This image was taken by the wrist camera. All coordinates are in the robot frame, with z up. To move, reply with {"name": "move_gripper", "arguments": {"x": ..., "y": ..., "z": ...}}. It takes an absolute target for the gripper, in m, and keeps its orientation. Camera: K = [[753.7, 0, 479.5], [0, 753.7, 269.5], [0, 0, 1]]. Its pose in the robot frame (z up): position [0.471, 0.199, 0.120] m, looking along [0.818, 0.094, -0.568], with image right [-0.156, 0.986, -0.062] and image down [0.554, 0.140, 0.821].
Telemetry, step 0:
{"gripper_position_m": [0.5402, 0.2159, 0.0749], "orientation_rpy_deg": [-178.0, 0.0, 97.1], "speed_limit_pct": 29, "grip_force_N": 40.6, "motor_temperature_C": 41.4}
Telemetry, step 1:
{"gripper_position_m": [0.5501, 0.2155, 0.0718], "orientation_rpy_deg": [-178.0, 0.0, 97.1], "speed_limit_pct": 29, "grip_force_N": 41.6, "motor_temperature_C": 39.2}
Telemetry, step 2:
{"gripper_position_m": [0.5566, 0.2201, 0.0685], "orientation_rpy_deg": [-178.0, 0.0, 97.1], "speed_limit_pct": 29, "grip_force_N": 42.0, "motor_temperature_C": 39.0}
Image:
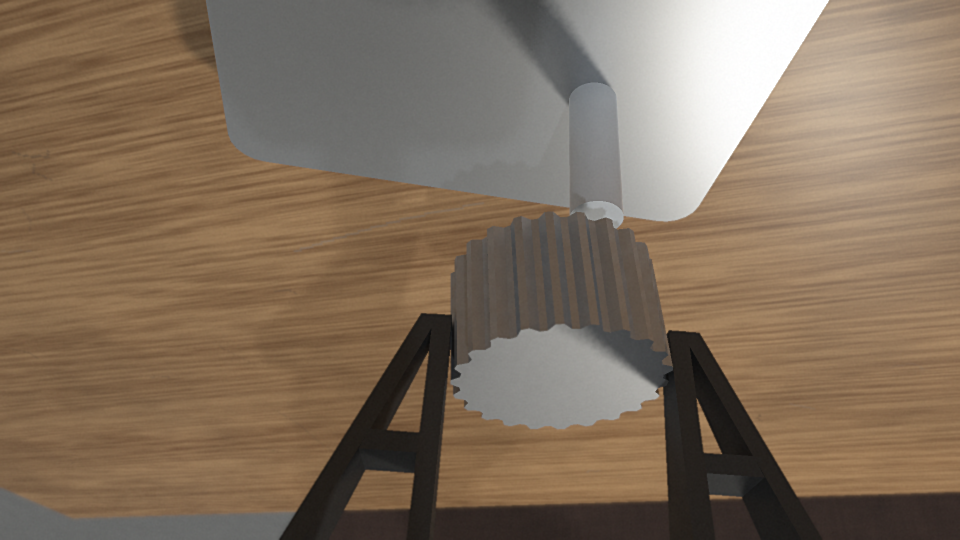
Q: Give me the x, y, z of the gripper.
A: [0.5566, 0.2201, 0.0685]

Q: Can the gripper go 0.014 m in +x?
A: {"name": "move_gripper", "arguments": {"x": 0.5706, "y": 0.2201, "z": 0.0685}}

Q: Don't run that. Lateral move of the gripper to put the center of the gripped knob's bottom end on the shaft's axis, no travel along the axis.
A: {"name": "move_gripper", "arguments": {"x": 0.5562, "y": 0.2270, "z": 0.0685}}

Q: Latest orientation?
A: [-178.0, 0.0, 97.1]

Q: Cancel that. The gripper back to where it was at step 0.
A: {"name": "move_gripper", "arguments": {"x": 0.5402, "y": 0.2159, "z": 0.0749}}
